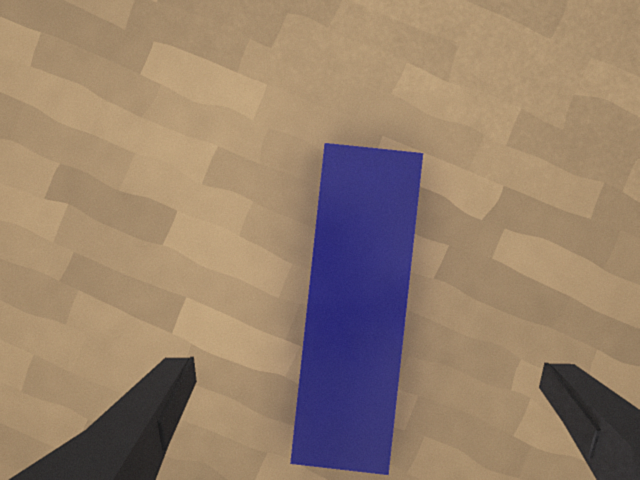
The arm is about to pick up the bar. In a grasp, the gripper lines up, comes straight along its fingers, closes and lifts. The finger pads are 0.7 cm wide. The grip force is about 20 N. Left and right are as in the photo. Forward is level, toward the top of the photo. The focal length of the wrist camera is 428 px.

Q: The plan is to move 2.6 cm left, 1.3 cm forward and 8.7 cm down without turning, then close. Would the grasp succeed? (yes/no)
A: no
